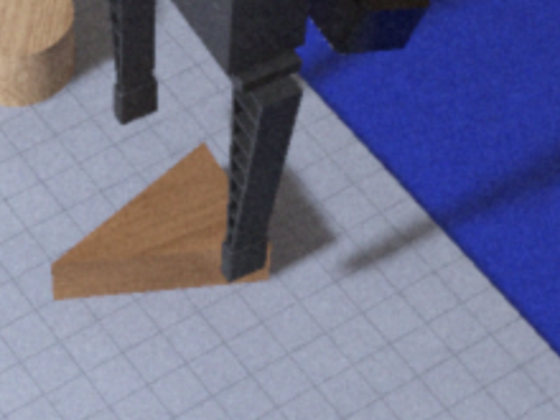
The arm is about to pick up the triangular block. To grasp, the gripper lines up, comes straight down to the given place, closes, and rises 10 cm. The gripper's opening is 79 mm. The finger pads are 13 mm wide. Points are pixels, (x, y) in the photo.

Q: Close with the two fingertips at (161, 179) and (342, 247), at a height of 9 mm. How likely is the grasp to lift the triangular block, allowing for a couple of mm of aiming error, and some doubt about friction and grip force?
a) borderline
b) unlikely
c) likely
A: a
